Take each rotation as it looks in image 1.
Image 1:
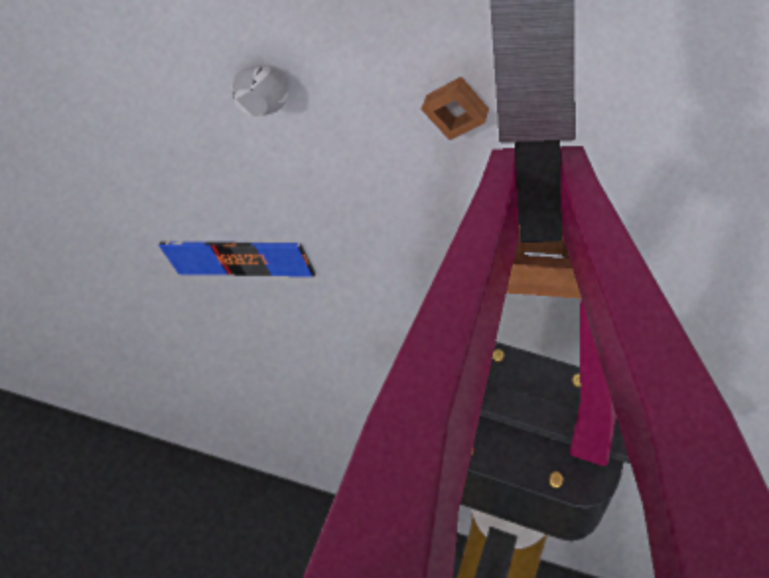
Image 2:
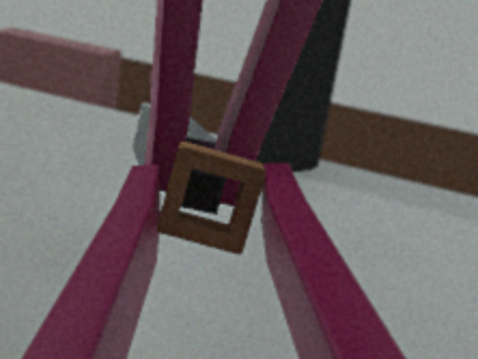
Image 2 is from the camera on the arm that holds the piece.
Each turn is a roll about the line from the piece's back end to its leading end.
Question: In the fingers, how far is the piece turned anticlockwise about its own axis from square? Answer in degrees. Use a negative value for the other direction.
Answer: 16
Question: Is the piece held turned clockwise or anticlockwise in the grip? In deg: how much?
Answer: 16 degrees anticlockwise
